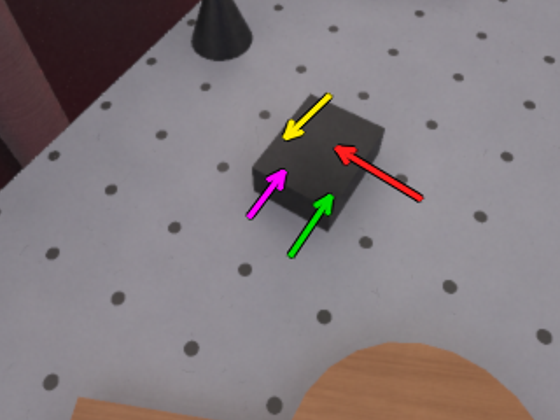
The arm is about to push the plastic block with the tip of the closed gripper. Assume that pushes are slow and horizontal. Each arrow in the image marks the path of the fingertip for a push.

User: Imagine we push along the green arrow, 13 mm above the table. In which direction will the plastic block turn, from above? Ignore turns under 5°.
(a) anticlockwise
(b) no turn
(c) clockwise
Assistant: a
